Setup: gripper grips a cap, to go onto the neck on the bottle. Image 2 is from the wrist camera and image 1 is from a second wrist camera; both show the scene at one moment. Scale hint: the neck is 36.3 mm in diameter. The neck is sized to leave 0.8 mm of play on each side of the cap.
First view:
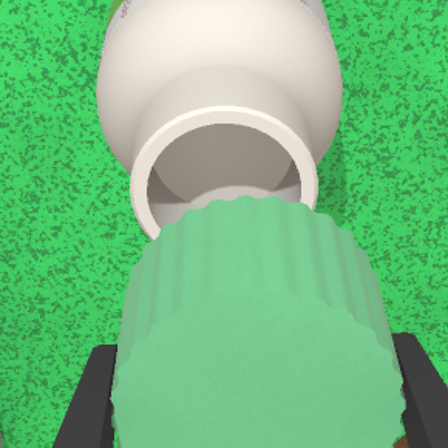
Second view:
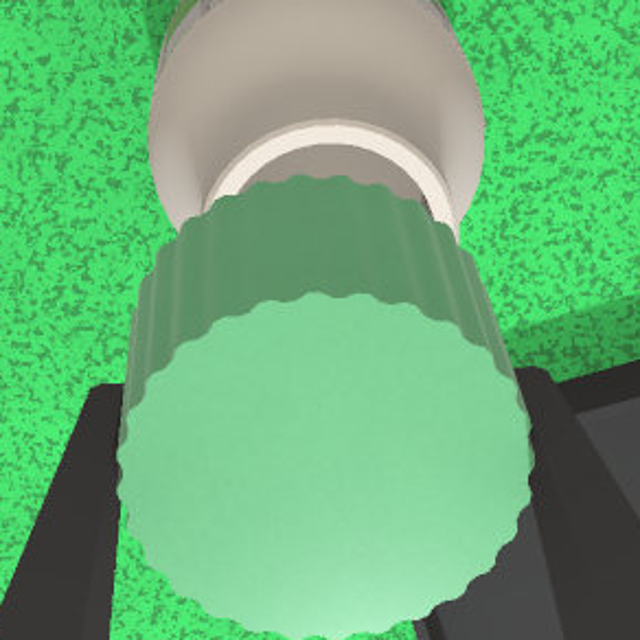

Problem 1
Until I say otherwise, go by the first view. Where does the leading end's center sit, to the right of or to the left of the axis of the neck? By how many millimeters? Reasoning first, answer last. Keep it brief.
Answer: Leading end at (252, 308), neck at (224, 192)
Gap along the axis ≈ 33.9 mm
Pushed straight on, it lands at (244, 204)
Its miss has a component of 19.2 px to the right
Scale that way ≈ 5.19 px/mm
Offset = 19.2 / 5.19 = 3.7 mm
Answer: Right, 3.7 mm
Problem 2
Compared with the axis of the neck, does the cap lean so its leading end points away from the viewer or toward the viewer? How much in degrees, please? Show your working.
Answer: Leading end at (252, 308)
20 mm back along its center line: (256, 381)
If it were straight, that would be at (258, 387)
The difference has a component of 6.0 px toward the viewer
At about 5.12 px/mm, that's 6.0 / 5.12 = 1.2 mm
Its rear end leans asin(1.2 / 20) = 3° that way, so its leading end points away from the viewer
Answer: Away, 3°
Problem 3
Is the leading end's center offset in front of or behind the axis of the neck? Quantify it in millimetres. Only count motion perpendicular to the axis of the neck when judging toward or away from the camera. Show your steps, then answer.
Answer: The first view: leading end at (252, 308), neck at (224, 192)
The second view: leading end at (311, 338), neck at (329, 244)
Let g be the gap along the axis, d the offset away from the first view's camera, and s the offset to the right in the first view
s ≈ 3.7 mm
In the first view it looks 19.4 mm out along the axis: 0.5 g + 0.86 d - 0.02 s = 19.4
In the second view it looks 10.7 mm out along the axis: 0.4 g - 0.91 d - 0.06 s = 10.7
Solving: g = 33.9 mm, d = 2.9 mm
Answer: Behind, 2.9 mm
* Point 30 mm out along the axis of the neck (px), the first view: (228, 282)
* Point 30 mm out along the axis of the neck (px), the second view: (341, 342)
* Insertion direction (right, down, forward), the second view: [-0.02, -0.38, 0.93]
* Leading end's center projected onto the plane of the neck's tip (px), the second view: (301, 227)
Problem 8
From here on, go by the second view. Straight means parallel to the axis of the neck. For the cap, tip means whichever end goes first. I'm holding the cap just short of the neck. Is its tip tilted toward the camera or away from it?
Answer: Toward the camera.
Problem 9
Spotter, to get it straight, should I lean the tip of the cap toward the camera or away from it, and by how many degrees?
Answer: Away from the camera, 3°
